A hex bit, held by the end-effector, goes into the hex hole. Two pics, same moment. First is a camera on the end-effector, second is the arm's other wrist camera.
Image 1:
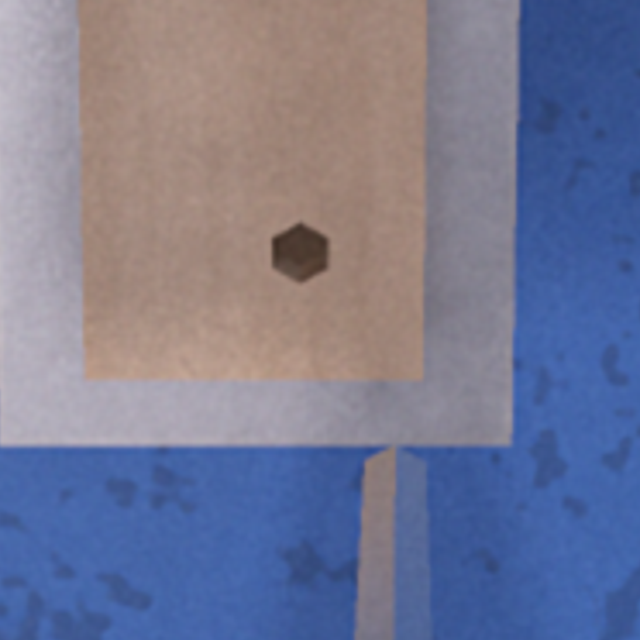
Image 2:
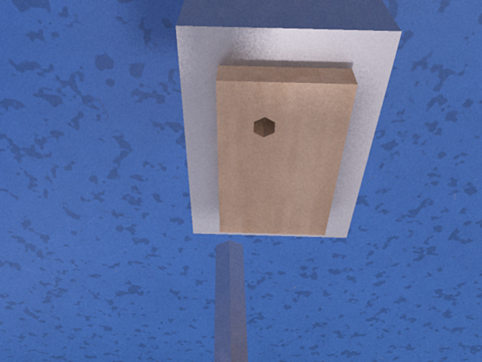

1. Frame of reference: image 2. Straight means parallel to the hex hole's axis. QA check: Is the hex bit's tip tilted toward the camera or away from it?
The tip is tilted 2° toward the camera.

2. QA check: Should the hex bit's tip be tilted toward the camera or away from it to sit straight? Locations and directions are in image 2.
The tip should be tilted 2° away from the camera.

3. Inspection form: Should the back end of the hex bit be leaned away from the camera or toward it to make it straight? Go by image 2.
The back end should be leaned 2° toward the camera.

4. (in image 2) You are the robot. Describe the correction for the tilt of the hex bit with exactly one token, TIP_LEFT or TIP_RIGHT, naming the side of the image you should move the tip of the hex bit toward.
TIP_RIGHT

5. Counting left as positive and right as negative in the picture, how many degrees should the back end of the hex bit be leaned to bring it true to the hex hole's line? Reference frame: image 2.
3°

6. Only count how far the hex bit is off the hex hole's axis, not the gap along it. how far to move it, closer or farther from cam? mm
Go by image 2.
farther, 5 mm

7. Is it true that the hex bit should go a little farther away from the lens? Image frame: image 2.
Yes

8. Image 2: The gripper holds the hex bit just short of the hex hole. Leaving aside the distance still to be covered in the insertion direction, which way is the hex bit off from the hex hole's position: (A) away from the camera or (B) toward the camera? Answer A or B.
B

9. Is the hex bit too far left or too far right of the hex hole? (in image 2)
left

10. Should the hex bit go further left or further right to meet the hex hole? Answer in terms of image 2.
right

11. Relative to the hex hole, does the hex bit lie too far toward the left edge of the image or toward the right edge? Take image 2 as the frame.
It lies too far toward the left edge.
